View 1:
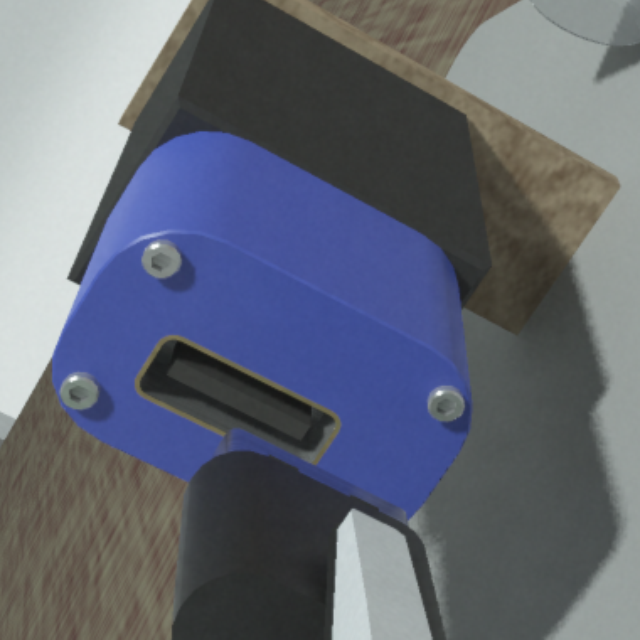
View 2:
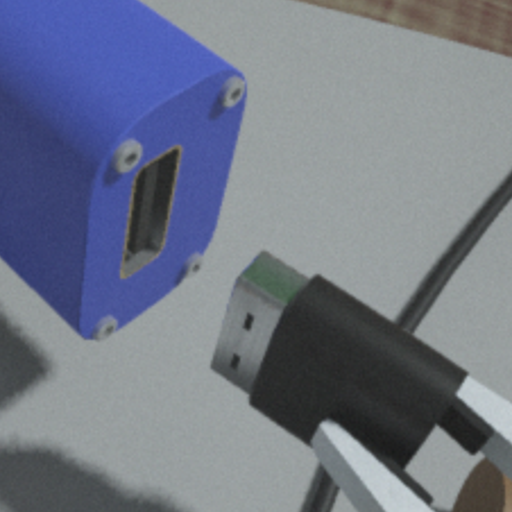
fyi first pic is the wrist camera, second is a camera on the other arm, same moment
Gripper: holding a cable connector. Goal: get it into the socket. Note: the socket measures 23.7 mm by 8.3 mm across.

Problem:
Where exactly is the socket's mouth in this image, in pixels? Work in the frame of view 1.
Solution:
(238, 404)
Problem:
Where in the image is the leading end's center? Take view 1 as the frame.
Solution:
(304, 497)
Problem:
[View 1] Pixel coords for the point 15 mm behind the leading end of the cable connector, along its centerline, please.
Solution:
(309, 566)
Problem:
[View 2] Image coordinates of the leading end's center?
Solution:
(235, 311)
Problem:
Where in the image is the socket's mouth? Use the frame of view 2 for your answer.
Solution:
(149, 215)
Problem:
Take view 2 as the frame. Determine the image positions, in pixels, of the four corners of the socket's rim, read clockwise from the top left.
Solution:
(136, 172), (180, 144), (160, 252), (121, 279)
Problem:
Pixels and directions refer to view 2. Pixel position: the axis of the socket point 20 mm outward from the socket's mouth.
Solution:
(250, 302)
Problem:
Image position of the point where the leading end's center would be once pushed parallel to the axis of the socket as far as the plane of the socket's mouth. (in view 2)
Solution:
(156, 242)
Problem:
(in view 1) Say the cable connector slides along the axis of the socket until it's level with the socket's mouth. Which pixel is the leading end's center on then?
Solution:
(310, 416)
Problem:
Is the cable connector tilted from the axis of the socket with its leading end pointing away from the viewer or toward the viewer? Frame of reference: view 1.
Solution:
away
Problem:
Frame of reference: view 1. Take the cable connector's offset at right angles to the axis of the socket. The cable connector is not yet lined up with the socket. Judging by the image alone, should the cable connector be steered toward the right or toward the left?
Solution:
Toward the left
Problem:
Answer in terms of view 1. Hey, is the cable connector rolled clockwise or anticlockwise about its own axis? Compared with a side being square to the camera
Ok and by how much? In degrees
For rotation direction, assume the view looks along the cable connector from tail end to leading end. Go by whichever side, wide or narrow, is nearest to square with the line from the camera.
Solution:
35° clockwise
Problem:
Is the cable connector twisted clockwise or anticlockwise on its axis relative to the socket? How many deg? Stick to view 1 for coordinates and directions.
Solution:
0°
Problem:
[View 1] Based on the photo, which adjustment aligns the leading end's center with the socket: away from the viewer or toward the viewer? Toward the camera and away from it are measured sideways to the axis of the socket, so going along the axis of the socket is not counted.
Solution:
toward
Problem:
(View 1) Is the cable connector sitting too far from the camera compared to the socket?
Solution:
Yes
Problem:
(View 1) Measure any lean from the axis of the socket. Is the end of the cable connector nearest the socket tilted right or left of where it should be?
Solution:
left
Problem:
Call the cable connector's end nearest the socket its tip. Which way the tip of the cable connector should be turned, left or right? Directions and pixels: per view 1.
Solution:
It should be turned to the right.
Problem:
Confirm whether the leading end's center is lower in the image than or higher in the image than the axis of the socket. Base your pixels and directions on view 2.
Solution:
lower
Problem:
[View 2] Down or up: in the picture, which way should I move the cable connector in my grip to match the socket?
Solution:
up
